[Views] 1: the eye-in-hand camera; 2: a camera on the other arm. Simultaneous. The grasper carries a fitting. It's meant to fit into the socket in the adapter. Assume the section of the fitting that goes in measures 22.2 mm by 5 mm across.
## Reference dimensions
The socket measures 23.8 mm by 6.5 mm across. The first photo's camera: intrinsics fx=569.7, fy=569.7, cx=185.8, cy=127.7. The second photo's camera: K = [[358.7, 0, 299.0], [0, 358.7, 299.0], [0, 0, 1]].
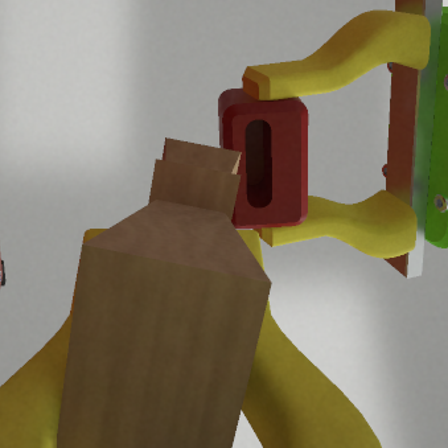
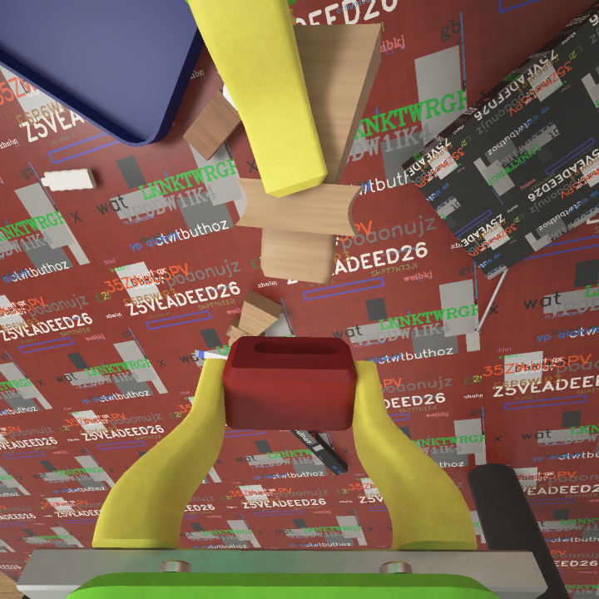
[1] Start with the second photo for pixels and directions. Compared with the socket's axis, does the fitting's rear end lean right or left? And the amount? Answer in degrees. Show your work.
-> Tip at (295, 278)
50 mm back along its center line: (308, 95)
If it were straight, that would be at (300, 89)
The difference has a component of 8.6 px right
At about 3.87 px/mm, that's 8.6 / 3.87 = 2.2 mm
Its rear end leans asin(2.2 / 50) = 3° that way, so its tip points left
=> Right, 3°
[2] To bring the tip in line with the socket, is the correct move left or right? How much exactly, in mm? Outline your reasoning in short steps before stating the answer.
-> Tip at (295, 278), socket at (296, 347)
Gap along the axis ≈ 14.4 mm
Pushed straight in, it lands at (294, 321)
Its miss has a component of 2.8 px left
Scale that way ≈ 3.36 px/mm
Offset = 2.8 / 3.36 = 0.8 mm
=> Right, 0.8 mm
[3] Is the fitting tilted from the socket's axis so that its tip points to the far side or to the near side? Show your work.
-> If it were straight, the fitting would be seen about 71° from end-on
It's seen about 77° from end-on
Its rear end leans 77 - 71 = 6° to the far side, so its tip points to the near side
=> Near side
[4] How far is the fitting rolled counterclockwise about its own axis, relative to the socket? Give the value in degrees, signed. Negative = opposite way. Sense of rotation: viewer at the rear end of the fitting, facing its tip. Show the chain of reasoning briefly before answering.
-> Across its tip, its midline runs from (265, 275) to (326, 282)
Matched to the socket, that would run from (264, 276) to (327, 280)
So it's rolled about 13° clockwise
=> -13
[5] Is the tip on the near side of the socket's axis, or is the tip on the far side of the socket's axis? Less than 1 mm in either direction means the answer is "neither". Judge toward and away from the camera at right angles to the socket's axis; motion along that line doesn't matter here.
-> Far side
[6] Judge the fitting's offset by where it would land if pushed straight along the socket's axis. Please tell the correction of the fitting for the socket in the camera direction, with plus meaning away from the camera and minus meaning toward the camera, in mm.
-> -16.6 mm
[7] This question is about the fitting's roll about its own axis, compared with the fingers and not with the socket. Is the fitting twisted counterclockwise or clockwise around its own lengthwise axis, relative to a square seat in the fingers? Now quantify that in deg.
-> Clockwise, 9°
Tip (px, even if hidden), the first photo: (194, 195)
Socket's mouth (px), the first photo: (258, 164)
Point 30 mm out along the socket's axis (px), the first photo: (280, 220)
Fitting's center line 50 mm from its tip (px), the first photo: (165, 331)
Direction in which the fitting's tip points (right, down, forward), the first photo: [0.10, -0.27, 0.96]
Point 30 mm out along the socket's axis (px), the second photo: (299, 240)
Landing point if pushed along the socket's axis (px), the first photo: (192, 171)
